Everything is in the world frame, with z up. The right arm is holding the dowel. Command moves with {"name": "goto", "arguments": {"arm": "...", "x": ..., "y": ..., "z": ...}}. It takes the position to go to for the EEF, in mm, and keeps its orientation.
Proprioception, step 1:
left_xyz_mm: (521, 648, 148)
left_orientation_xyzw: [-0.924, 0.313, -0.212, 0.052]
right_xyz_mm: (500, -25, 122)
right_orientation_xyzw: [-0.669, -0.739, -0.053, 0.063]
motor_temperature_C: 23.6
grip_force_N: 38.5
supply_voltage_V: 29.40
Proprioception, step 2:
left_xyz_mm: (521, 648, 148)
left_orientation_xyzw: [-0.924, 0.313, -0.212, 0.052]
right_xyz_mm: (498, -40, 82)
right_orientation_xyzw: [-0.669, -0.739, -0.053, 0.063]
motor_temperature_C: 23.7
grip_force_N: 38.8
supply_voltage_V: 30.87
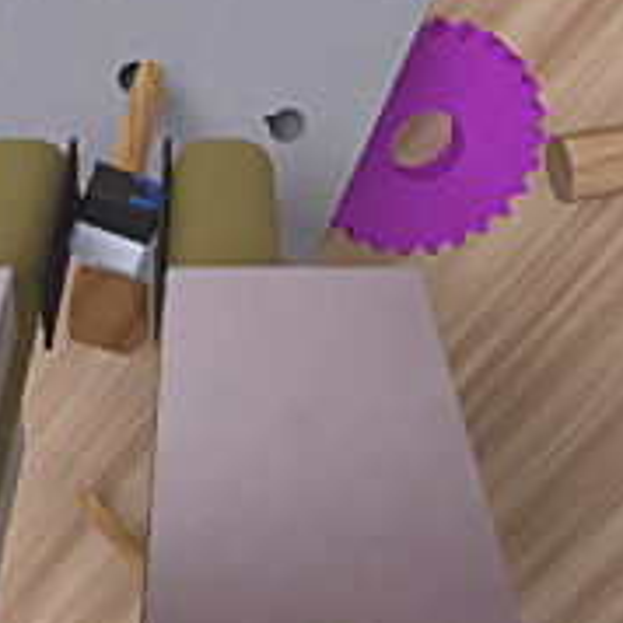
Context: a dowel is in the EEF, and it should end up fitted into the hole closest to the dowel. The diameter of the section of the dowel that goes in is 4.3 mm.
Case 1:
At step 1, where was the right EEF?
(500, -25, 122)
